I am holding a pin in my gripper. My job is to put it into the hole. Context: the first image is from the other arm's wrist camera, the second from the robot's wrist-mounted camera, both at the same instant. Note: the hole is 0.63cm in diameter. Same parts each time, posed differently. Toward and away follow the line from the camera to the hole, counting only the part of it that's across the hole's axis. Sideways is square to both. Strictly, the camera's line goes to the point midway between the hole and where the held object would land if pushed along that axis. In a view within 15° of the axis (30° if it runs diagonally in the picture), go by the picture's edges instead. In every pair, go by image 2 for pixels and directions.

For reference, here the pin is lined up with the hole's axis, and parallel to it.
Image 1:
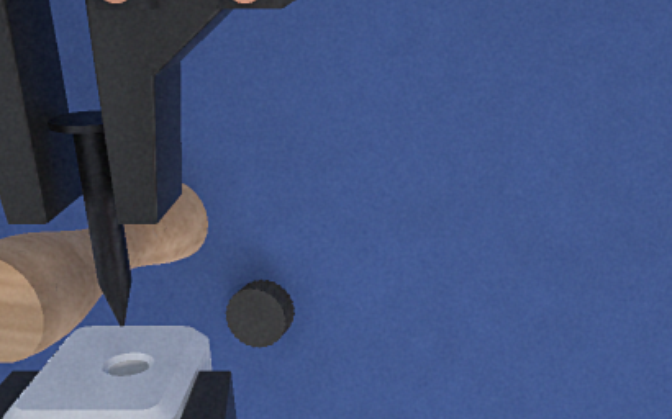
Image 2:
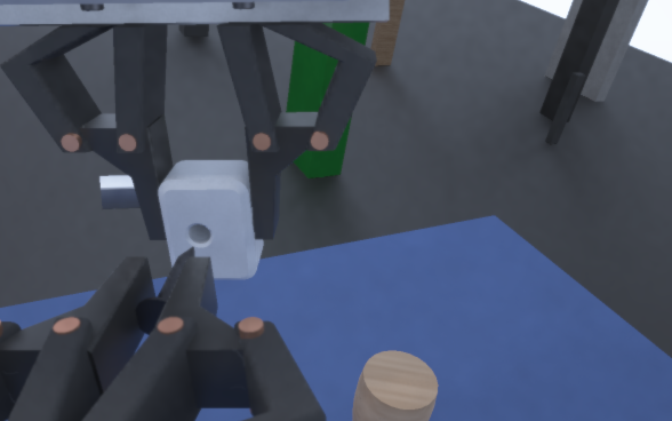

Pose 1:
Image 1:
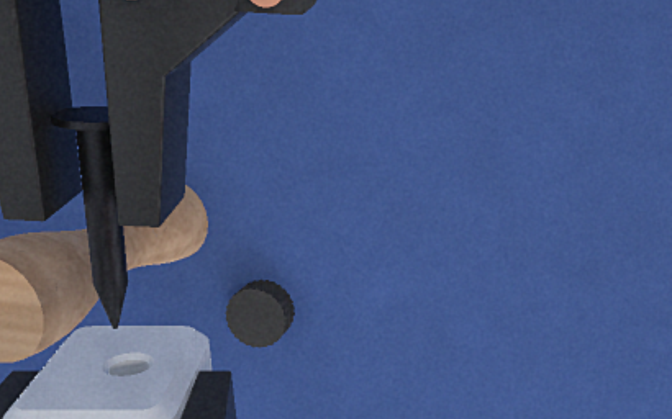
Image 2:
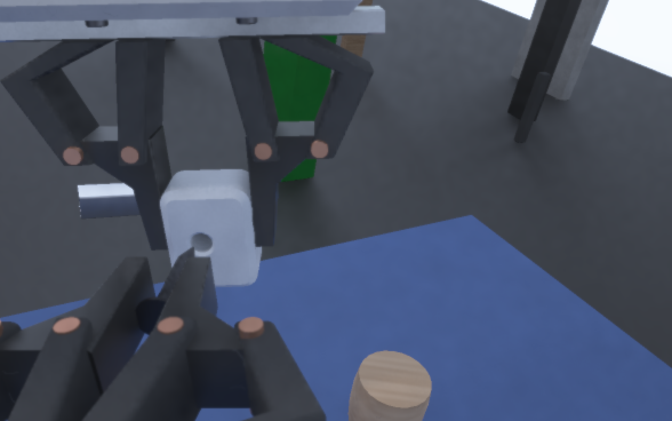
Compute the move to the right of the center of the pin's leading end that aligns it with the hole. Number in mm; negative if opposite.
2
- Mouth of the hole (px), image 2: [200, 244]
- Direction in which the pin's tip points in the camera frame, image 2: [0.01, -0.49, 0.87]

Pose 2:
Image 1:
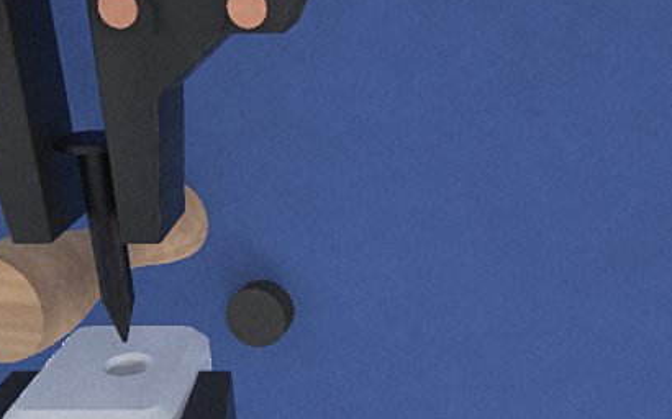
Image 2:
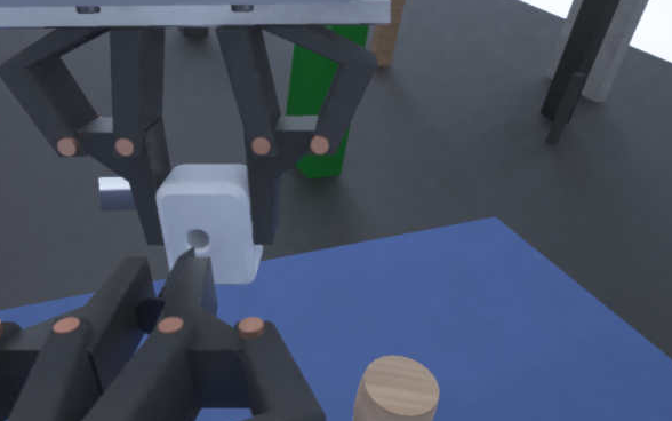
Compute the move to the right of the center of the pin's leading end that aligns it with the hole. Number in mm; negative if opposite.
0
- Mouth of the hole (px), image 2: [197, 240]
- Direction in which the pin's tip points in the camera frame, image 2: [0.01, -0.49, 0.87]

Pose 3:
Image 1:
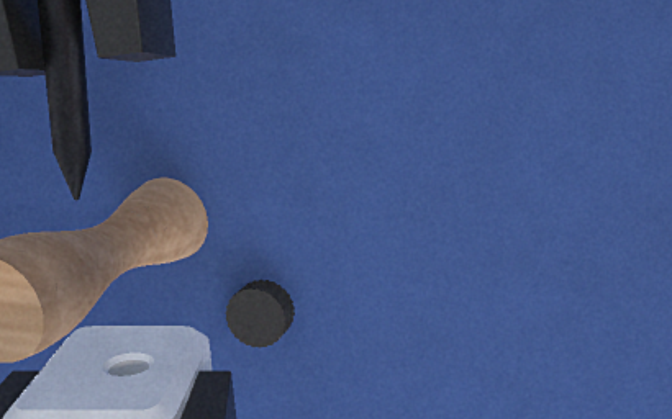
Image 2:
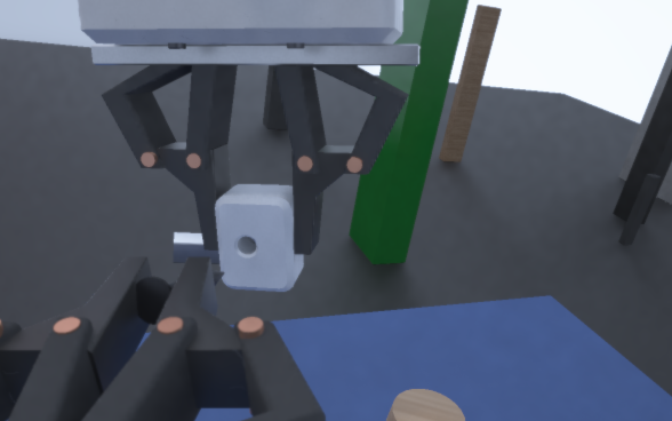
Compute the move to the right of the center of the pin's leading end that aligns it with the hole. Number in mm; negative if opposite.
-2
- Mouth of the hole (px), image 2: [246, 246]
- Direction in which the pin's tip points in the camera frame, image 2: [0.29, -0.14, 0.95]
